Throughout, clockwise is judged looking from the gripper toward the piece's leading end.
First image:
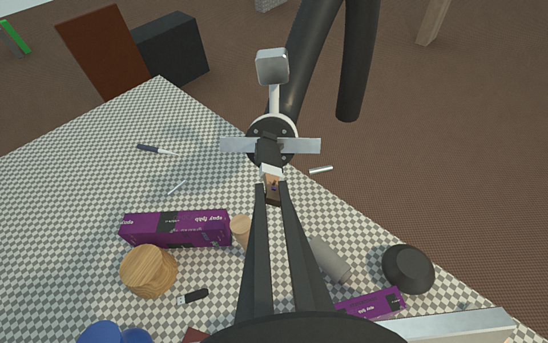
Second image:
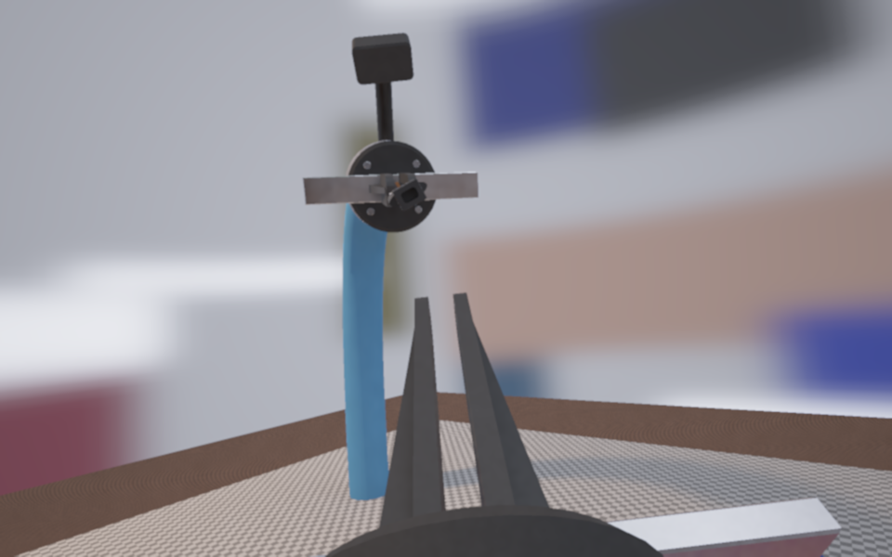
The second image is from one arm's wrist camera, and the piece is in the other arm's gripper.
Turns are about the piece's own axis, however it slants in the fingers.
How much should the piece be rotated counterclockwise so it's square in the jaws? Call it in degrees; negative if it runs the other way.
26
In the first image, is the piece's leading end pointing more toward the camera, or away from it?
Away
